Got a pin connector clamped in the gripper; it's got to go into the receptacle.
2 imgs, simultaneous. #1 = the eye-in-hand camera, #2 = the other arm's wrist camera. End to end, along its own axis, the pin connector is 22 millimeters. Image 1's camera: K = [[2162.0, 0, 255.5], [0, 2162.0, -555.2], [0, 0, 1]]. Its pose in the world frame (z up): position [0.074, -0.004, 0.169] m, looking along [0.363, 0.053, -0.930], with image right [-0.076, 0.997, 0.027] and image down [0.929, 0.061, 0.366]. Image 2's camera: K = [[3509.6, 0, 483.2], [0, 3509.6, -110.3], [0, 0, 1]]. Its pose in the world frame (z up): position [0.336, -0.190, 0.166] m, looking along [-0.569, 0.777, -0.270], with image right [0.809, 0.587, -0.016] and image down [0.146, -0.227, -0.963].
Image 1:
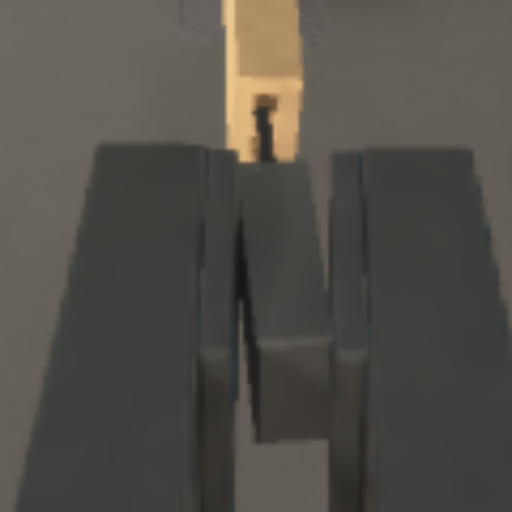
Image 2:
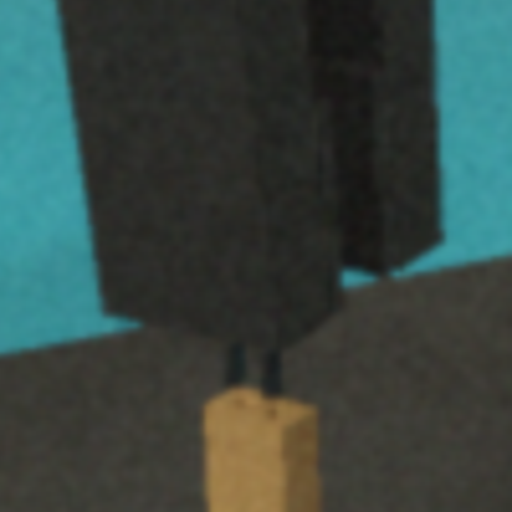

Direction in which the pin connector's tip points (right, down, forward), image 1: [-0.09, -0.40, 0.91]
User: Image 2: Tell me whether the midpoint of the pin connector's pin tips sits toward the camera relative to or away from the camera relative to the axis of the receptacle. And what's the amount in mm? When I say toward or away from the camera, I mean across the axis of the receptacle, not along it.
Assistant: 0 mm
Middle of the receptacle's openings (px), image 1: (265, 127)
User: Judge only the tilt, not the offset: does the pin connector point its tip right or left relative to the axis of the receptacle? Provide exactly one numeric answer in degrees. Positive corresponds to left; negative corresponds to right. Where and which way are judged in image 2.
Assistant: 4
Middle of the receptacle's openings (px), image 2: (260, 407)
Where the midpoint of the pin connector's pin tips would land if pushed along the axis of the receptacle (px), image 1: (260, 121)
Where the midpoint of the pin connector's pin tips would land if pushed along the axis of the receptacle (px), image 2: (253, 407)
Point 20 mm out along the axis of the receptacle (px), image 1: (275, 353)
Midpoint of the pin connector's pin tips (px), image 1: (261, 133)
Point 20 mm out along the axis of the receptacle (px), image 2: (252, 170)
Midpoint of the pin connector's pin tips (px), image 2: (252, 392)
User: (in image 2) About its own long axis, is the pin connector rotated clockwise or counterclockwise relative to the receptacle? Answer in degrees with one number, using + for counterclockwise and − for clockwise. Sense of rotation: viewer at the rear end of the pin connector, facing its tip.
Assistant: 4
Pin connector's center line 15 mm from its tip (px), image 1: (283, 306)
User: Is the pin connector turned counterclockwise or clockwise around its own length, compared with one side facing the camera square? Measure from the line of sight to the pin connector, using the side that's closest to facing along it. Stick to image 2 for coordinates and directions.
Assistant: Clockwise
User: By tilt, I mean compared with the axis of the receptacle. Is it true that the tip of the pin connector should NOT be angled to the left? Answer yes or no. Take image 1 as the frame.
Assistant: yes
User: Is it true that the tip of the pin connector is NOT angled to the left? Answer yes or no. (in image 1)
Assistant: no
